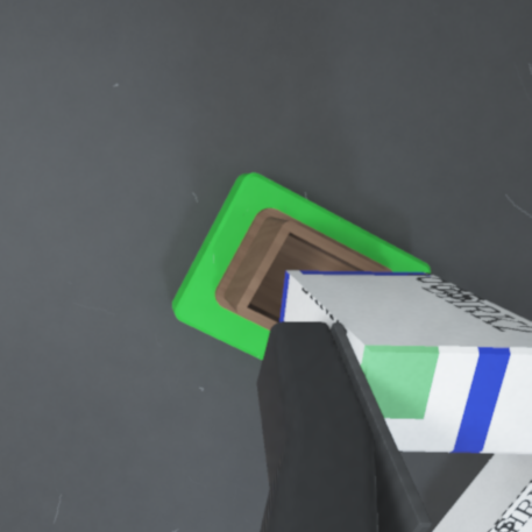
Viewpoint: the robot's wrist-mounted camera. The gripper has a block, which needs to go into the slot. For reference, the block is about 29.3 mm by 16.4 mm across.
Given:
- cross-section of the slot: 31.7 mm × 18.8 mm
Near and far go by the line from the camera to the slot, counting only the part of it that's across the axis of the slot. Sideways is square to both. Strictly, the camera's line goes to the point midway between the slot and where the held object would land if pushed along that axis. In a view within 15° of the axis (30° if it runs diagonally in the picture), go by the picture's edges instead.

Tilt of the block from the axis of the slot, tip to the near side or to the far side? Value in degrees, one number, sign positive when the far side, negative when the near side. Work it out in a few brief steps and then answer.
If it were straight, the block would be seen about 26° from end-on
It's seen about 25° from end-on
Its back end leans 26 - 25 = 1° to the near side, so its tip points to the far side
Final answer: 1
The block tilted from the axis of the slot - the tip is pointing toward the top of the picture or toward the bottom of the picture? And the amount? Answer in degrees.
5 deg up
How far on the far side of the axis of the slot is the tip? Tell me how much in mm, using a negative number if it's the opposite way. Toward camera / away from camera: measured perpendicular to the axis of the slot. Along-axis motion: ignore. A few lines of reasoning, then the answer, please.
Tip at (348, 307), slot at (327, 300)
Gap along the axis ≈ 6.3 mm
Pushed straight in, it lands at (337, 301)
Its miss has a component of 9.3 px to the far side
Scale that way ≈ 4.13 px/mm
Offset = 9.3 / 4.13 = 2.3 mm
Final answer: 2.3
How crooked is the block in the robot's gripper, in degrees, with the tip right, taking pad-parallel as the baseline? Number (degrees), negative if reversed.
3
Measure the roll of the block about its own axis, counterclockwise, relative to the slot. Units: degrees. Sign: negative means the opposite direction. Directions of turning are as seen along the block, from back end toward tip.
26
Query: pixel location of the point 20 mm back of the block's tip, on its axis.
(384, 338)
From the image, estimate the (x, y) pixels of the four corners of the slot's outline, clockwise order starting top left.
(289, 231), (408, 293), (362, 364), (246, 307)
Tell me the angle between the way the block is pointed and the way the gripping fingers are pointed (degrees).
22
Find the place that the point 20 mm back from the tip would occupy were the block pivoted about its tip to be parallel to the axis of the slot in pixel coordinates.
(391, 331)
